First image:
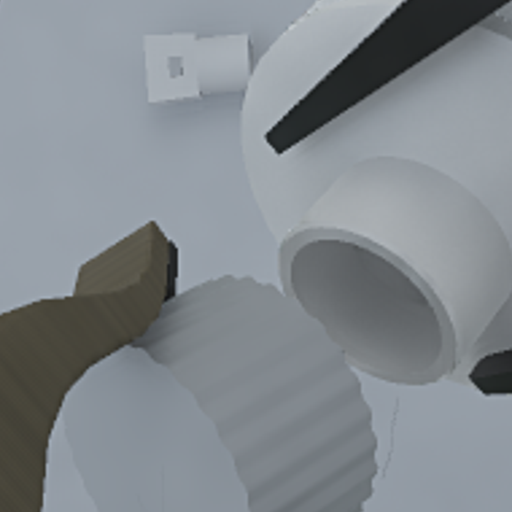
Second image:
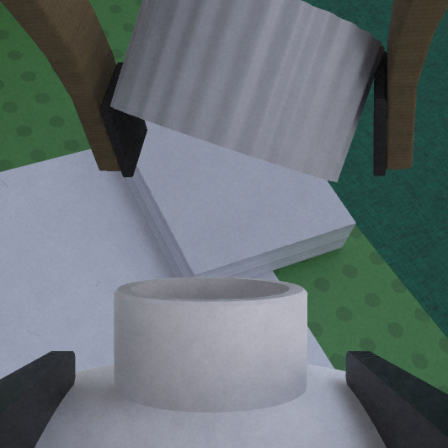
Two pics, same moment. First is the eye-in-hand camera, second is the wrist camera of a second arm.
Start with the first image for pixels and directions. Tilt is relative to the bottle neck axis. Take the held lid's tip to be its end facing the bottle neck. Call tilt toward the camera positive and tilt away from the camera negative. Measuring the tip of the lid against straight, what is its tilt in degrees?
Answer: -11°
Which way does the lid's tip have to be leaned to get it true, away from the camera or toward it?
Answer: Toward
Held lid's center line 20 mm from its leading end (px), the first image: [159, 469]
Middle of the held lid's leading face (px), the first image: [269, 405]
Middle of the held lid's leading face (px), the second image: [224, 143]
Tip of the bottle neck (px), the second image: [210, 287]
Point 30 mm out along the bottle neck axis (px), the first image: [246, 450]
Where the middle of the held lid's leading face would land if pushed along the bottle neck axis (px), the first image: [361, 295]
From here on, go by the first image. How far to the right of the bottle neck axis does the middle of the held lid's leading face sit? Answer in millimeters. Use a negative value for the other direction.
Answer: -1.5
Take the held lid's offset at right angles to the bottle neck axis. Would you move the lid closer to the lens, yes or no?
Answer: No
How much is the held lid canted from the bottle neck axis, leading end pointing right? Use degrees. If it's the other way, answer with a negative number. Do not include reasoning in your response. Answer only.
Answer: +16
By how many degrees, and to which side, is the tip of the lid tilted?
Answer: 16° to the right
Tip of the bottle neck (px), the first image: [363, 309]
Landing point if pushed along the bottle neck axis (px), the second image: [223, 289]
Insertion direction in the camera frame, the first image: [0.61, -0.67, 0.42]
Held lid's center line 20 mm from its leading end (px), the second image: [263, 23]
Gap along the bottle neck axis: 23.7 mm
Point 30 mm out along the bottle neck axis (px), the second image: [210, 106]
